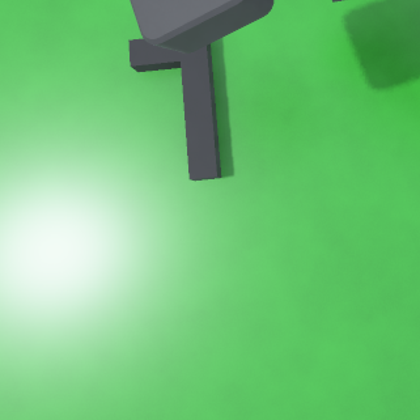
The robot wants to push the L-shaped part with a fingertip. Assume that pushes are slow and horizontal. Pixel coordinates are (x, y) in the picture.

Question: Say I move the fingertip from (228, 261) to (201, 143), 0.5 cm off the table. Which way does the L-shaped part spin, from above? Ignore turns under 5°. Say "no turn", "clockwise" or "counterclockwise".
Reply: no turn
